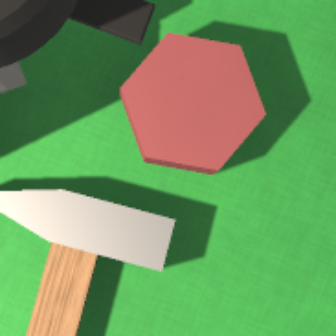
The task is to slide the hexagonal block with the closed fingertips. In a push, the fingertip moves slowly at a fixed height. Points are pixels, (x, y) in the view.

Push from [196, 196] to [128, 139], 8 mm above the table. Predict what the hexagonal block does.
It slides, and turns clockwise by about 20° (seen from above).
